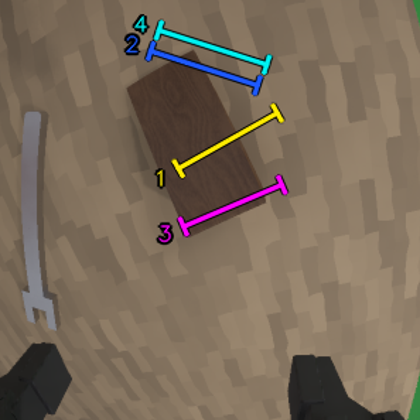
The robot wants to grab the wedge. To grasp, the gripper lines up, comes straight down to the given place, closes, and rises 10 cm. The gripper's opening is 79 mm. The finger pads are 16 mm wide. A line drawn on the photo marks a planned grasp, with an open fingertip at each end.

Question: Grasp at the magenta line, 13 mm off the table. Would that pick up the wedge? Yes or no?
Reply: Yes
